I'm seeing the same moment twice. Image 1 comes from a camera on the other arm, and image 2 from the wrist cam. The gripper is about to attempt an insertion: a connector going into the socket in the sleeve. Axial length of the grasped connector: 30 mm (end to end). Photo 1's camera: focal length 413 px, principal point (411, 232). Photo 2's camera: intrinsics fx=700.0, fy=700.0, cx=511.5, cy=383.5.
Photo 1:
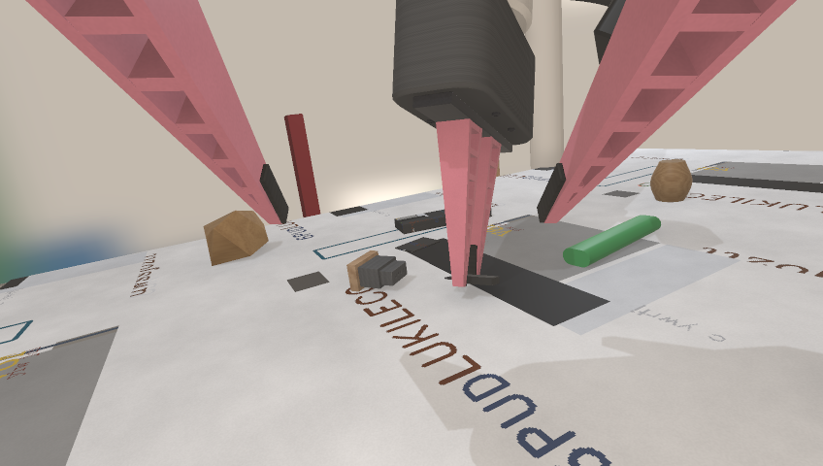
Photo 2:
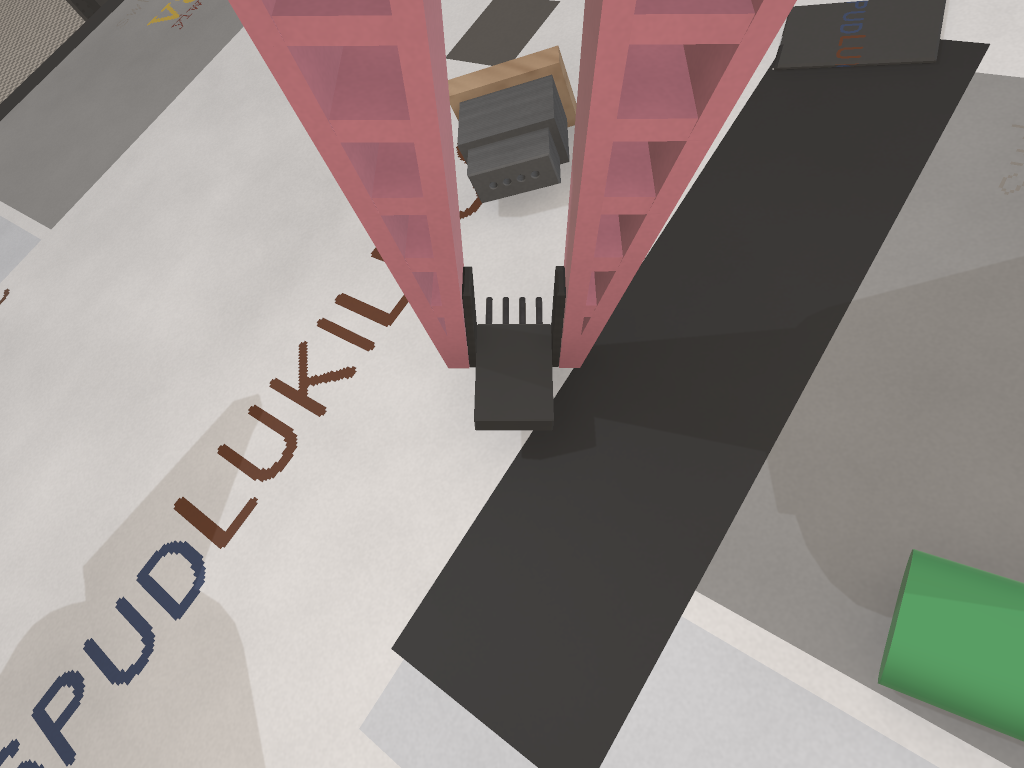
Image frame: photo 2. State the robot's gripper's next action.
Twist the connector 19 deg counterclockwise, as seen from its tail end. Then guide it straight in.
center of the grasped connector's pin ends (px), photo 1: (448, 277)
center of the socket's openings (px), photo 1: (399, 273)
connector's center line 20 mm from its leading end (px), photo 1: (478, 279)
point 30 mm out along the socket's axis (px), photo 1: (440, 276)
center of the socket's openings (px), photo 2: (514, 180)
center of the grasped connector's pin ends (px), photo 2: (514, 298)
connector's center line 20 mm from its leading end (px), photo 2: (514, 379)
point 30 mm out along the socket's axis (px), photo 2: (514, 279)
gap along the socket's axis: 35 mm
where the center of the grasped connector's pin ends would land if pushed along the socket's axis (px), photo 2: (513, 180)
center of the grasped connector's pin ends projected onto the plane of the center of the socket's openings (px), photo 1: (399, 273)
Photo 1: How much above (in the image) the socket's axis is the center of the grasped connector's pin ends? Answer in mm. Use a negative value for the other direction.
0
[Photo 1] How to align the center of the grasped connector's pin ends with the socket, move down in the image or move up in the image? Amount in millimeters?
0 mm
